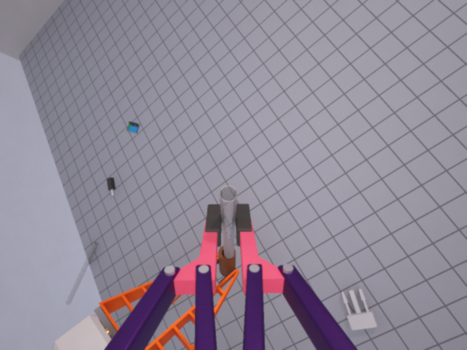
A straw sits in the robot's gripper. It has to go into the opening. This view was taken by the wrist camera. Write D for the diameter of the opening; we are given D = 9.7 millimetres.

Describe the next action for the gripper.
Tilt the straw's back end 16 deg farther from the camera, pivoting on its tip. Move the straw 1.8 mm left and 2.6 mm farther from the camera. Then slide it straight in.
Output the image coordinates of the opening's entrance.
(227, 252)
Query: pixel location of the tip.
(229, 253)
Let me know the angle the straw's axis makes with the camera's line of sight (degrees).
12
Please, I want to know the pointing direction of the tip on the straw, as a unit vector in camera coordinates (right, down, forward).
[-0.01, 0.46, 0.89]
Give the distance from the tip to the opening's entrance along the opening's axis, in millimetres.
3.4
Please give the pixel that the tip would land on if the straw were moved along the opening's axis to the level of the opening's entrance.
(229, 255)
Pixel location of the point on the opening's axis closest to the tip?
(227, 251)
